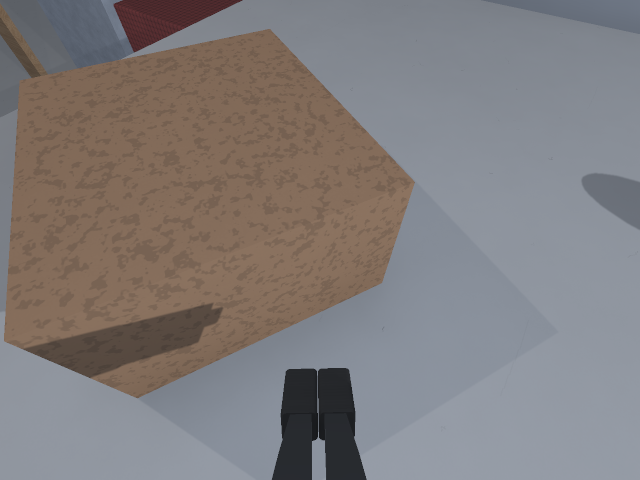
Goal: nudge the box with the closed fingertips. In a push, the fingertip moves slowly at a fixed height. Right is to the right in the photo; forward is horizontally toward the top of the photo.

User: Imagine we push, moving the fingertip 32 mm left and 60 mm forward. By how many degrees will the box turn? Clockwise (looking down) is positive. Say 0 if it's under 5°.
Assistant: 0

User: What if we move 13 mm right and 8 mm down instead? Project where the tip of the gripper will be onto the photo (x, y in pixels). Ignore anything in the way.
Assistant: [358, 387]

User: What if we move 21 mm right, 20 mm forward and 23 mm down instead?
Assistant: [370, 341]

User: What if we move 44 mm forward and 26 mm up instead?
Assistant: [317, 209]

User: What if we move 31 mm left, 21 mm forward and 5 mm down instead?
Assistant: [228, 320]

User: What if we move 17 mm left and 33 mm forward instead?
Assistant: [270, 282]

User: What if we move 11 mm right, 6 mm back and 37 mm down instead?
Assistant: [346, 422]

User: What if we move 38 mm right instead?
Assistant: [444, 381]

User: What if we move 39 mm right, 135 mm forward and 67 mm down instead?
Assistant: [374, 199]
